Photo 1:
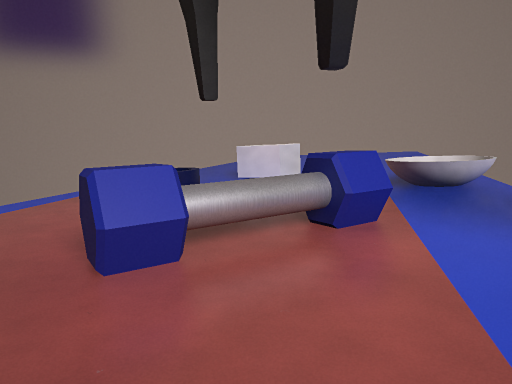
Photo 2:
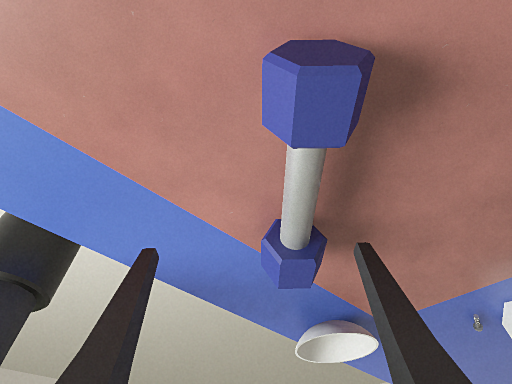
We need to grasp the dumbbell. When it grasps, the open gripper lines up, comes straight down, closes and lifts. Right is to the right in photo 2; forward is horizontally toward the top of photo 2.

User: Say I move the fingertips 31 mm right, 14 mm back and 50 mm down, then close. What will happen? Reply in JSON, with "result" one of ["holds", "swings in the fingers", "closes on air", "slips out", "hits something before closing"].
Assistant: {"result": "slips out"}

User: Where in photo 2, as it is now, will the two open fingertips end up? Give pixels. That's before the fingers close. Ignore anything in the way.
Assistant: (226, 201) and (374, 197)

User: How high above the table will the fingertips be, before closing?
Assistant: 32 mm

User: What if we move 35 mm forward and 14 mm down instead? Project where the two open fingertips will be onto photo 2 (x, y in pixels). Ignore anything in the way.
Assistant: (146, 182) and (364, 176)

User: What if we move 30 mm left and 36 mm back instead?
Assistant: (120, 289) and (289, 285)

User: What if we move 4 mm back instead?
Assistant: (159, 256) and (353, 251)

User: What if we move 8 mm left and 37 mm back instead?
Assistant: (158, 289) and (326, 285)

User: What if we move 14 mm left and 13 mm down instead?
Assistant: (137, 232) and (322, 227)

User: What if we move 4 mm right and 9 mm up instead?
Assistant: (161, 267) and (368, 262)

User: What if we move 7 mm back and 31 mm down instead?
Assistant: (172, 216) and (337, 212)

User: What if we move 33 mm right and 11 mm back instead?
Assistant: (224, 263) and (411, 258)
